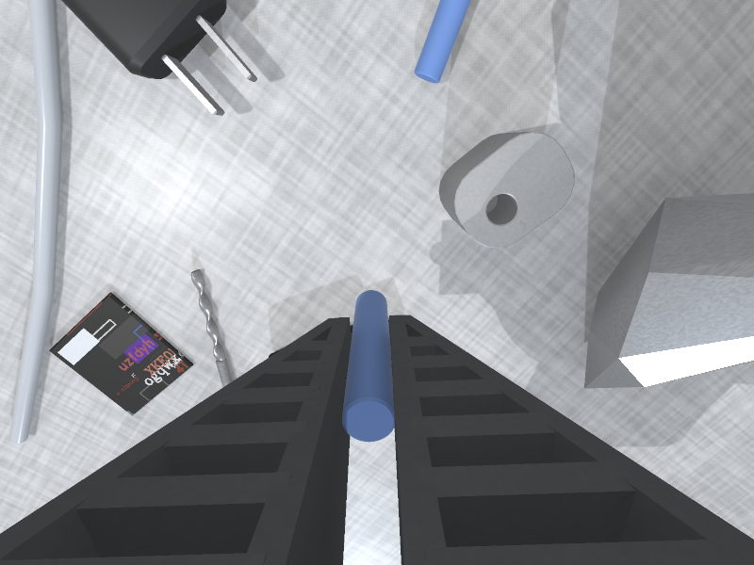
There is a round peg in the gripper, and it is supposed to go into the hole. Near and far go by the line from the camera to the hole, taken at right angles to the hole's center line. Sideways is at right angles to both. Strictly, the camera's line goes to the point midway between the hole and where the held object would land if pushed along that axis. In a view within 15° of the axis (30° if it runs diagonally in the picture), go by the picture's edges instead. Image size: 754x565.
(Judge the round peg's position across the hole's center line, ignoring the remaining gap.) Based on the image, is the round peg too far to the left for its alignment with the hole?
Yes

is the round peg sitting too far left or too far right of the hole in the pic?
too far left
